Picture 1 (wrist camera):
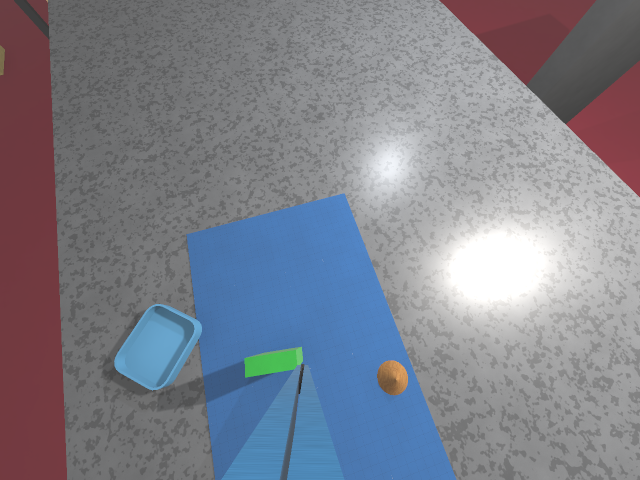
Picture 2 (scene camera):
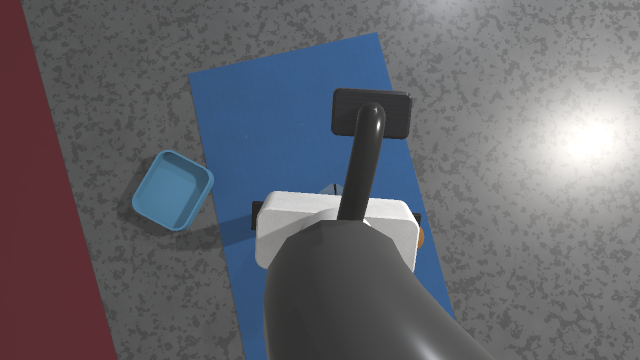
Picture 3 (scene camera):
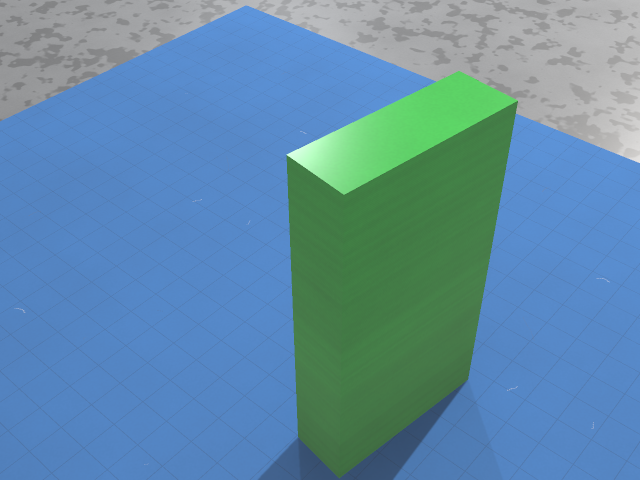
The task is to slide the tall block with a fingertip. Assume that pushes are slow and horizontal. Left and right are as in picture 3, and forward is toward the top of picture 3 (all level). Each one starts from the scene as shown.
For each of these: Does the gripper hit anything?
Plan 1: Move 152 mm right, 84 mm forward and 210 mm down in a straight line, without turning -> No.
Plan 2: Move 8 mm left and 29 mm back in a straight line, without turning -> No.
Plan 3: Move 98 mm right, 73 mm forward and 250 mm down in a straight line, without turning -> Yes.
